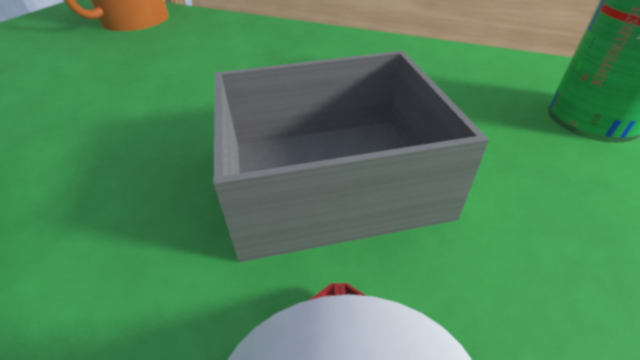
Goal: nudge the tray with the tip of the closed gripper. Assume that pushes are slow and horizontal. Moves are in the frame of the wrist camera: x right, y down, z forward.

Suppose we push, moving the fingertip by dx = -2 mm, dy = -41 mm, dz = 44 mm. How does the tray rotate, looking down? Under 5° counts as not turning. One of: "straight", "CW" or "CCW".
straight
